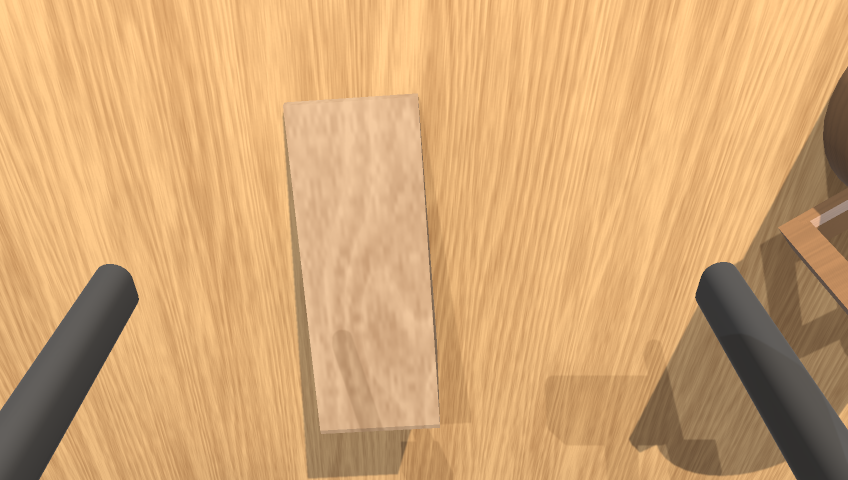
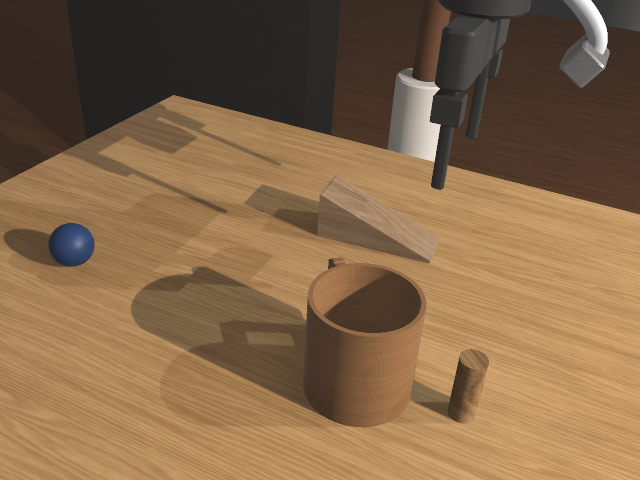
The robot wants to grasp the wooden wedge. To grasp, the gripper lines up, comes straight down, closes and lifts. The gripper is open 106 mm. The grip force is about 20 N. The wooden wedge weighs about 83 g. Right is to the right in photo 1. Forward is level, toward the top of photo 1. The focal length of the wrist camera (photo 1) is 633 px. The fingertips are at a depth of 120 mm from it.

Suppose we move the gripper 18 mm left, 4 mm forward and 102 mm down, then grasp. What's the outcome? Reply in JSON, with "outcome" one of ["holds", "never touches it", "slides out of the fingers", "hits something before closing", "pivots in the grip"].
{"outcome": "never touches it"}
